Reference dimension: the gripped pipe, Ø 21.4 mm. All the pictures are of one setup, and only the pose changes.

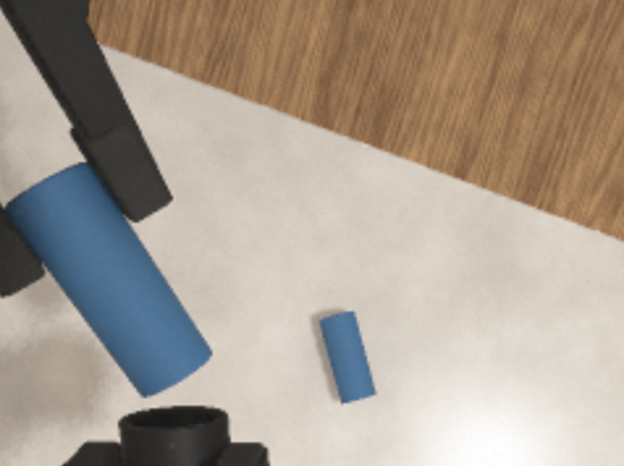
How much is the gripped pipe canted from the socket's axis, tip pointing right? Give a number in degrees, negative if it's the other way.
29
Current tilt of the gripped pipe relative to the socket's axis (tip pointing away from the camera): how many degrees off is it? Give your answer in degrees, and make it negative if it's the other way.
4
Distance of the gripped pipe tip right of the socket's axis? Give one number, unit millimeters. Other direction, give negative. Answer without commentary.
1.7

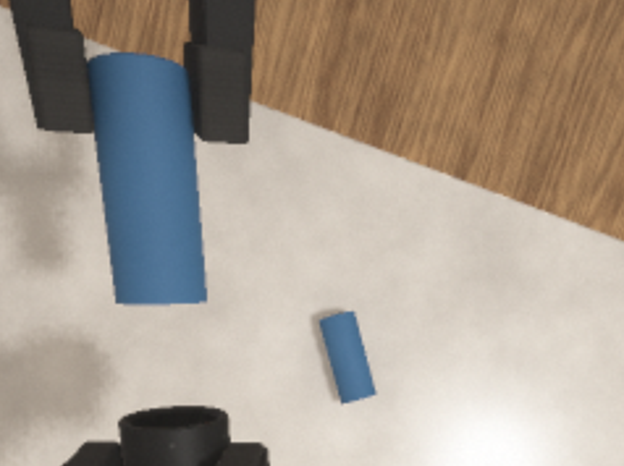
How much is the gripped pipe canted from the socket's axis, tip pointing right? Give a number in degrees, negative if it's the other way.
0
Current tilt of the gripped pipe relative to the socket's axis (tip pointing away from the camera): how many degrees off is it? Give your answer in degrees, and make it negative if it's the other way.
0
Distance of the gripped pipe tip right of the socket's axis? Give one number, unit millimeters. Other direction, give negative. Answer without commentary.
0.0

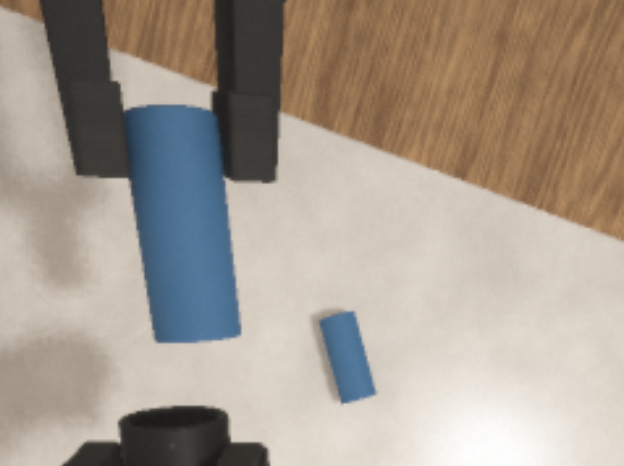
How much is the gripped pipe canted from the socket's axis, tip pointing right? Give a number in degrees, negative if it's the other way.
3
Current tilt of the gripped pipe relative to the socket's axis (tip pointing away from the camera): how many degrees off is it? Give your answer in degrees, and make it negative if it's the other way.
0
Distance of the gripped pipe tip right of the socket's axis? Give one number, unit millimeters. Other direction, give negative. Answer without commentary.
7.8

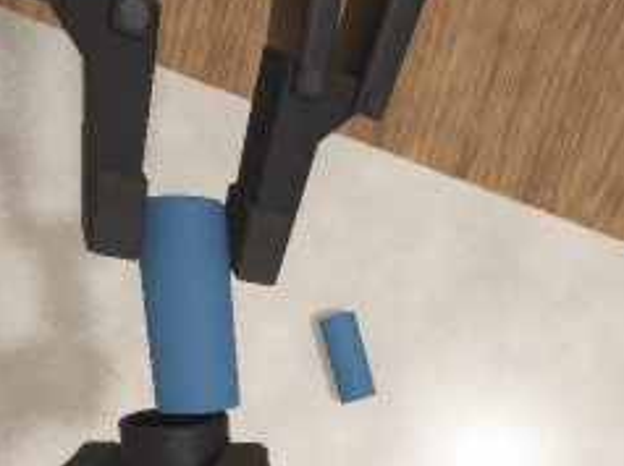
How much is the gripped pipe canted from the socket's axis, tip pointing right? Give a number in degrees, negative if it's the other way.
0
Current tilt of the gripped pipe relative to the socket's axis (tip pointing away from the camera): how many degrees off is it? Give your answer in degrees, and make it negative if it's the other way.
-3
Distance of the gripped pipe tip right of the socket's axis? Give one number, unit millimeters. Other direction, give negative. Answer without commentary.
6.4
